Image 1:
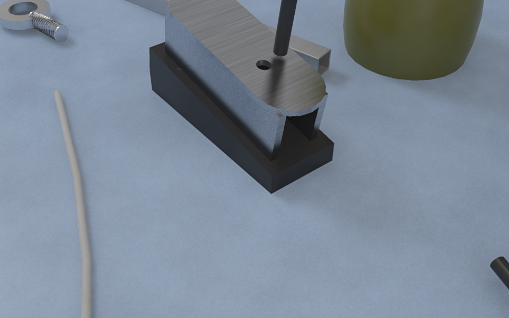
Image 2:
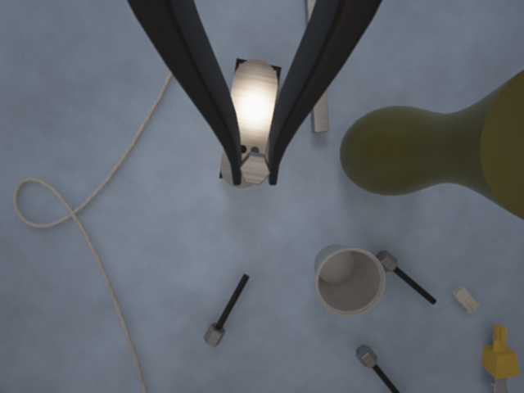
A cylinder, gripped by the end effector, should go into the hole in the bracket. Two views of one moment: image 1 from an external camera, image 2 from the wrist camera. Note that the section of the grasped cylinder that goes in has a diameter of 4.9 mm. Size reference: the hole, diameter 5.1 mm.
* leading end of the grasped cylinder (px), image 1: (280, 51)
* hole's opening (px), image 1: (263, 64)
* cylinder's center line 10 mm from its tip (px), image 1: (284, 27)
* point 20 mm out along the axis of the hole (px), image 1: (271, 14)
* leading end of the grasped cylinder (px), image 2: (254, 150)
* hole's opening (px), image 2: (242, 149)
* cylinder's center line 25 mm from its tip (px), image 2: (254, 157)
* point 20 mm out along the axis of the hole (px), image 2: (240, 154)
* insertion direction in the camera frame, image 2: [-0.02, -0.29, 0.96]
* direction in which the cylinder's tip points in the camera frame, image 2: [-0.02, -0.29, 0.96]
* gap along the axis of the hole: 2.1 mm
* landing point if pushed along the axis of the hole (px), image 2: (254, 150)
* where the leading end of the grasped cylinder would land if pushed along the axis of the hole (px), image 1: (279, 56)
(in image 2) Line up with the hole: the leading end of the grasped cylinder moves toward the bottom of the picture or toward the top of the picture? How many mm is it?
0.6 mm up
